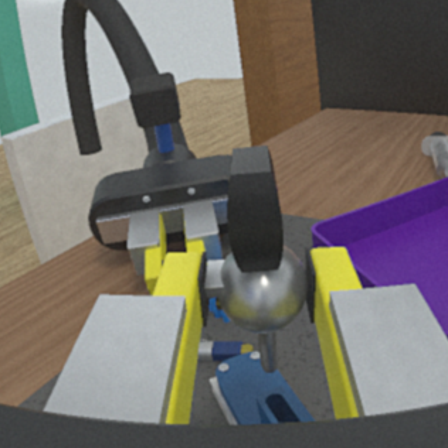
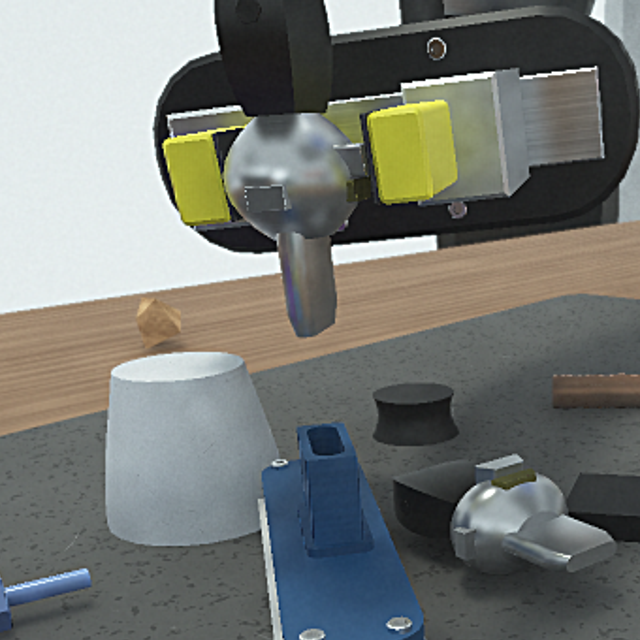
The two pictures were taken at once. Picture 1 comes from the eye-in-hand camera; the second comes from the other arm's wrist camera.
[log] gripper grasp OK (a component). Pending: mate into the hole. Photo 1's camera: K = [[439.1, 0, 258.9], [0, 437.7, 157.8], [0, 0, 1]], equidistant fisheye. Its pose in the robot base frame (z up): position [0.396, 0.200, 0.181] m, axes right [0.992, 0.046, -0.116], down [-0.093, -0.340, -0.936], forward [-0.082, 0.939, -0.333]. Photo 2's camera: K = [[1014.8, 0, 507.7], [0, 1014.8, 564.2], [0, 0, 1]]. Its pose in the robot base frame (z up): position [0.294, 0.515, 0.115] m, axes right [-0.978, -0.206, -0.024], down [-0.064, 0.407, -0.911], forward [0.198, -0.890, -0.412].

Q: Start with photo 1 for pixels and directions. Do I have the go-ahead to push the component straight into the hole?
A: Not yet. Swing the component's tail end 2.1° left, pivoting on its lower end. Turn it 22.6° counterclockwise, as seen from its tail end. Move the component 2 mm right and 7 mm to the near side. Then guide it straight in.
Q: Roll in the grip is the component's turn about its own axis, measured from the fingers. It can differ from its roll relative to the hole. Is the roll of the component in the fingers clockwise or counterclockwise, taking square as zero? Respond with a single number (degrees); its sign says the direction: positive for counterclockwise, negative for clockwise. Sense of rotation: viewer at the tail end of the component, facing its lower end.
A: 0.1
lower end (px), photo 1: (268, 355)
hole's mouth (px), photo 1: (284, 414)
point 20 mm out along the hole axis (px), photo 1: (279, 381)
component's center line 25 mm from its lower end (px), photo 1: (263, 299)
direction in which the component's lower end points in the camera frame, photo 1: [0.08, 0.94, 0.34]
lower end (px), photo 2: (316, 329)
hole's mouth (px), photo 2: (325, 440)
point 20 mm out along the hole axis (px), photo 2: (316, 355)
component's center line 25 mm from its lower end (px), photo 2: (300, 207)
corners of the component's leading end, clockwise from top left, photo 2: (293, 337), (318, 322), (337, 321), (313, 337)
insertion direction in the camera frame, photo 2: [0.02, 0.91, 0.41]
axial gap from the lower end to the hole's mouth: 27 mm
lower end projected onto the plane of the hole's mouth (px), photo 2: (328, 449)
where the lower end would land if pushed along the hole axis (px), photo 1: (276, 402)
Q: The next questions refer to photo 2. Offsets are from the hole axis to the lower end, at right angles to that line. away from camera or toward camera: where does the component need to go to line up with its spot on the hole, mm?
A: away from camera, 7 mm
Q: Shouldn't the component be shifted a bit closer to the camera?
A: No
